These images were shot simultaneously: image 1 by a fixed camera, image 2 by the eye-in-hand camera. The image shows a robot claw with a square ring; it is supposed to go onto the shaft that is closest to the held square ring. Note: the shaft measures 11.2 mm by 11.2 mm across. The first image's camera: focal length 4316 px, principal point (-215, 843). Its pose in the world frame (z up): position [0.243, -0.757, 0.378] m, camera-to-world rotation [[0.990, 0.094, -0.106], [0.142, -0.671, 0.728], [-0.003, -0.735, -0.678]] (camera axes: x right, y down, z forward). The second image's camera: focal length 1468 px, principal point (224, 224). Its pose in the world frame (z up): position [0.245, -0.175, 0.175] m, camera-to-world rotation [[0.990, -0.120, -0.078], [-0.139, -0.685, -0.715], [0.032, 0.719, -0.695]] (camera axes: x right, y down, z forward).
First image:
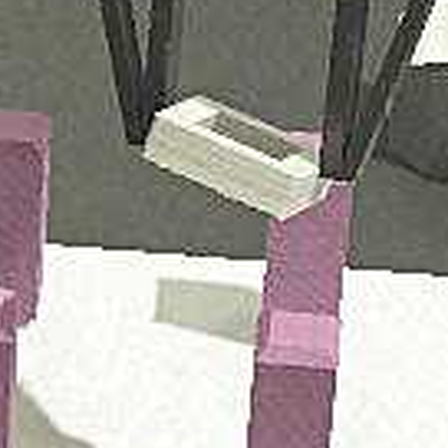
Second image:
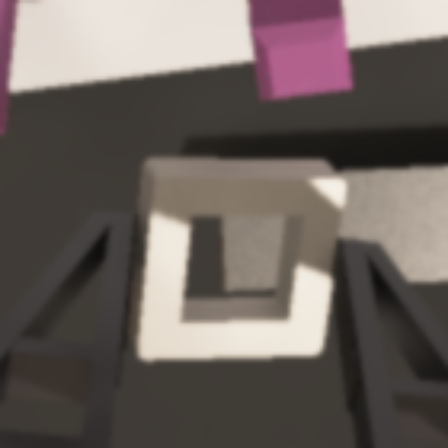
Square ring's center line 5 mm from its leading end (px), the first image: (246, 142)
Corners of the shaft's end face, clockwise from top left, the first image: (271, 310), (329, 315), (326, 348), (268, 344)
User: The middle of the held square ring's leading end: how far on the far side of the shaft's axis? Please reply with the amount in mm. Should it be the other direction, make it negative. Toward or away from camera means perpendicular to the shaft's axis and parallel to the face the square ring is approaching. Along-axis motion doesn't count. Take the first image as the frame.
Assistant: -3
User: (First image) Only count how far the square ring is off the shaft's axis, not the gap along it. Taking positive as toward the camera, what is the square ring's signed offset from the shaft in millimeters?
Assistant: +3 mm
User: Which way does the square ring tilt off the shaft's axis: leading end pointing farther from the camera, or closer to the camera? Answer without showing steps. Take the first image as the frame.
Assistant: Closer
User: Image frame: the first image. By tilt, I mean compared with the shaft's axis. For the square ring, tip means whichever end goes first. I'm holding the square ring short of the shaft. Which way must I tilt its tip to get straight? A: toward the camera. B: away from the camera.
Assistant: B
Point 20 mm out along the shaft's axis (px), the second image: (315, 188)
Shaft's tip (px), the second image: (302, 69)
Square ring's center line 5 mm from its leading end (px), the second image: (239, 266)
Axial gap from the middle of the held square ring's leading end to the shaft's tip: 25 mm
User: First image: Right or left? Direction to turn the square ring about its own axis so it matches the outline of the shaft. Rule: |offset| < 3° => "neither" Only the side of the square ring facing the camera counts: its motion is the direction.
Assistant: Right
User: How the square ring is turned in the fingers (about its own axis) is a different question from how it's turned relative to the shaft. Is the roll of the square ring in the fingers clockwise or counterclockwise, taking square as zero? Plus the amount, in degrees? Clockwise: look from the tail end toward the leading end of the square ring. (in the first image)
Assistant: Counterclockwise, 1°
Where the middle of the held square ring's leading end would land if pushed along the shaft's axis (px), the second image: (220, 97)
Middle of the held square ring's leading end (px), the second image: (227, 247)
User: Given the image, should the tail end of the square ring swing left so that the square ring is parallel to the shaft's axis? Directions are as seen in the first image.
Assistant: Yes
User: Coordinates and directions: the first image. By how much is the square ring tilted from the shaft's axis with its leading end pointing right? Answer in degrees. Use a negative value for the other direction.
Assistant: -16
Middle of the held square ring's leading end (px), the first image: (232, 178)
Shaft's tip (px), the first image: (299, 329)
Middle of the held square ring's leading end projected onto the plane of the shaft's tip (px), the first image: (220, 335)
